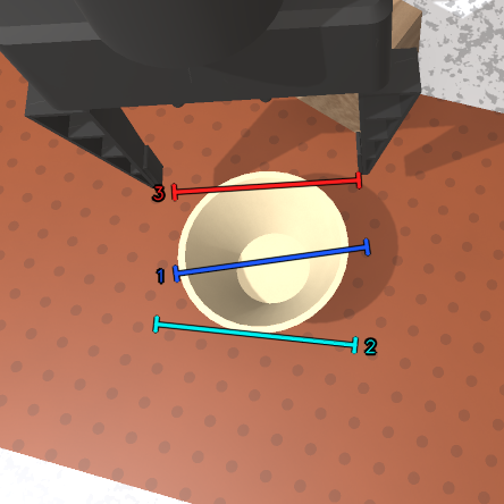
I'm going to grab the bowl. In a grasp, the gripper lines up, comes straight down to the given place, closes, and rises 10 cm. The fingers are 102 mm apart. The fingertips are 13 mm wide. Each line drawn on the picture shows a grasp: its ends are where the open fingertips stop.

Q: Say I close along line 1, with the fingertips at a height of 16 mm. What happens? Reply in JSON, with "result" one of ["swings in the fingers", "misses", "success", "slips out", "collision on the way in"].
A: {"result": "success"}
